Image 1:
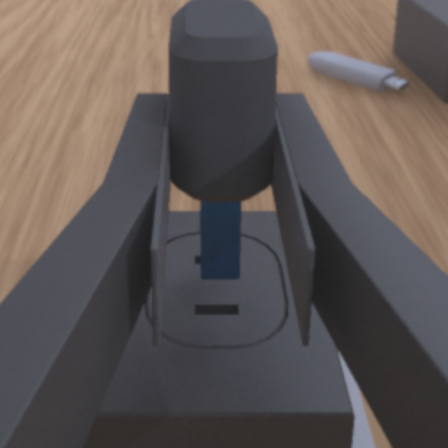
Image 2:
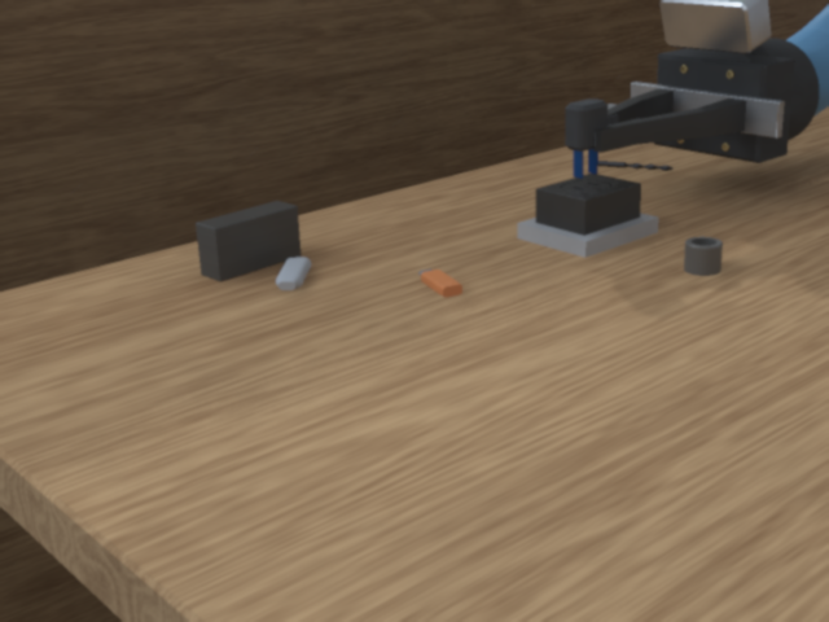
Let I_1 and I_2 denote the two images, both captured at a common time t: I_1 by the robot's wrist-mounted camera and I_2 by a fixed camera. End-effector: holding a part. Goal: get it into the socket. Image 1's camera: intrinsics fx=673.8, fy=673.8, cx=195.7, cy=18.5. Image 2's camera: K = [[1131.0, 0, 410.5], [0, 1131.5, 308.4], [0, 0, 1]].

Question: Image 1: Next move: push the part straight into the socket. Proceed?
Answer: Yes. It's lined up and straight, so guide it straight in.
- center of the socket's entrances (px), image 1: (215, 283)
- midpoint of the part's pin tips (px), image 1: (218, 252)
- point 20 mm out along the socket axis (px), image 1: (216, 181)
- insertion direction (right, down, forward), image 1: [0.00, 0.95, 0.30]
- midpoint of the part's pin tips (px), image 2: (585, 175)
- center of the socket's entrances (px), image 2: (585, 186)
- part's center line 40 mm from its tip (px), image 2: (586, 106)
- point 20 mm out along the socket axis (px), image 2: (586, 152)
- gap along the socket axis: 6.2 mm
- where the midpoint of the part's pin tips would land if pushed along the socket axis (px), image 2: (585, 186)
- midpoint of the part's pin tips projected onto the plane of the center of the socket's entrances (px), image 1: (218, 283)
